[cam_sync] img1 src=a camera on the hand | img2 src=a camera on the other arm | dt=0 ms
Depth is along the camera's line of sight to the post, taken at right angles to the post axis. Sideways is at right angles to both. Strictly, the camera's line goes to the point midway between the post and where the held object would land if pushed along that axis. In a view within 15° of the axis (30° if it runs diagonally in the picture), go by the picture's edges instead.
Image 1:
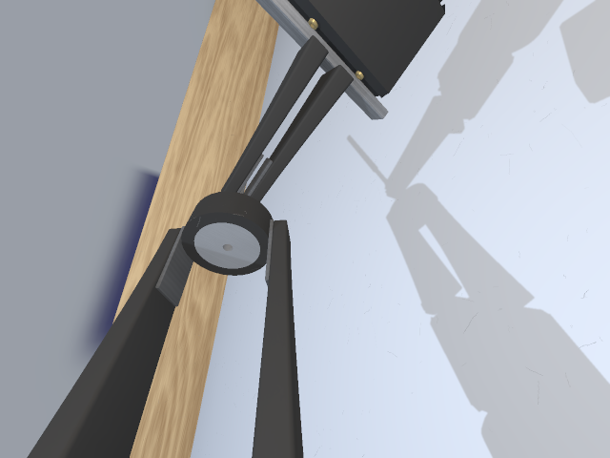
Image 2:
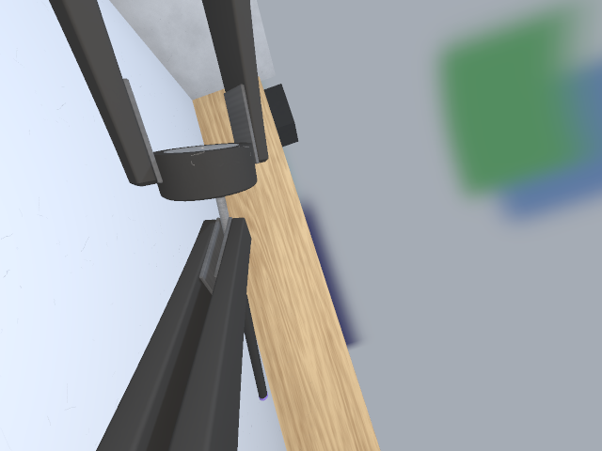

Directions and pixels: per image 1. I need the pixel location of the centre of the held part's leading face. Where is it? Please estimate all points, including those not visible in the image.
(234, 224)
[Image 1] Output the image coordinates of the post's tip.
(231, 218)
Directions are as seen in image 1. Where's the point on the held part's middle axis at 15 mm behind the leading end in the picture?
(229, 243)
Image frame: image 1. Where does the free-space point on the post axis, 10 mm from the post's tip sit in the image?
(227, 230)
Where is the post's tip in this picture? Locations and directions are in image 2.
(220, 197)
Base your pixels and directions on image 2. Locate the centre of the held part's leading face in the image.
(212, 187)
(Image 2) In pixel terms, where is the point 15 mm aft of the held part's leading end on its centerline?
(204, 154)
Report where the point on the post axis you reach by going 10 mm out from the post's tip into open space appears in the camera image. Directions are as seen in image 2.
(215, 176)
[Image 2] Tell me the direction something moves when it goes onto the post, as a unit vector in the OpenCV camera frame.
[0.07, 0.91, 0.40]
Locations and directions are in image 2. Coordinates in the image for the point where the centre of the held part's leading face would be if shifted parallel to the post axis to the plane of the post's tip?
(214, 198)
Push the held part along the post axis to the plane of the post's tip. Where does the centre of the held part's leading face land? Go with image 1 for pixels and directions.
(236, 218)
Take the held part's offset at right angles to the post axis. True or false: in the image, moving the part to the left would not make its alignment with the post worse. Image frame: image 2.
False
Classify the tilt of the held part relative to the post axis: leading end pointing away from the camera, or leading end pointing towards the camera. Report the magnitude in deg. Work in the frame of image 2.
0°
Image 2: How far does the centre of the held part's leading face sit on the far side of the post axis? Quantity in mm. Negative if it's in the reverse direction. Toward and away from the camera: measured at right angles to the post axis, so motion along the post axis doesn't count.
-0.9
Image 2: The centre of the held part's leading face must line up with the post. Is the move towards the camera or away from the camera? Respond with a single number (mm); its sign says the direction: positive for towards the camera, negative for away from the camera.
-0.9
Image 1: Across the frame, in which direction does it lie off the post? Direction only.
right
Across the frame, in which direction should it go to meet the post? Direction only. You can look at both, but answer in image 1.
left
